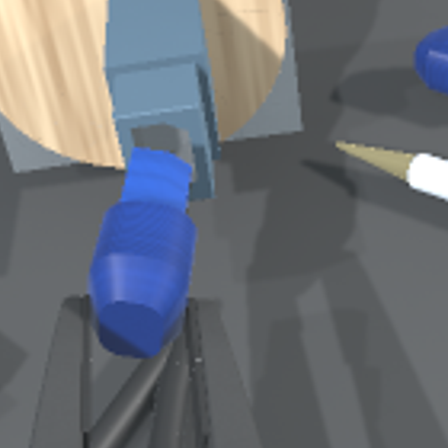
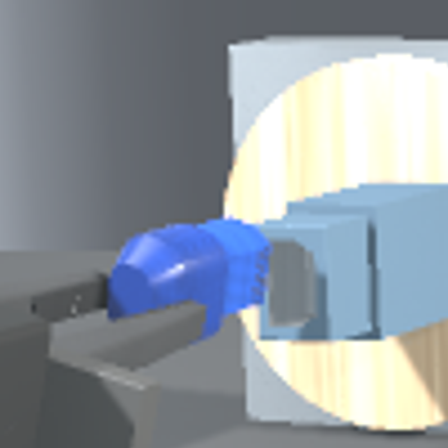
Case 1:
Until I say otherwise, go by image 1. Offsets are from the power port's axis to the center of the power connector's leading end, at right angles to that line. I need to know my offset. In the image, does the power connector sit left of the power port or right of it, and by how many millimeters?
Left of it, 1.2 mm

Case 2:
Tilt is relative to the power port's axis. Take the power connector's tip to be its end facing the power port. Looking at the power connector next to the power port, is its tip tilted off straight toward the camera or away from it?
Its tip is tilted off toward the camera.

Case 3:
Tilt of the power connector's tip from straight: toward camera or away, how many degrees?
Toward, 5°

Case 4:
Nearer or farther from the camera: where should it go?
farther

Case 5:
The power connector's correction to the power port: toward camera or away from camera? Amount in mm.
Away from camera, 5.8 mm.

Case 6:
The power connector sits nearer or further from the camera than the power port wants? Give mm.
Nearer, 5.8 mm.

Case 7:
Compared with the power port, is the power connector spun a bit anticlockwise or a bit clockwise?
clockwise

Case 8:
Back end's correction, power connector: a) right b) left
a

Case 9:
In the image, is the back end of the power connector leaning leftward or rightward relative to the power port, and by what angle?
Leftward, 8°
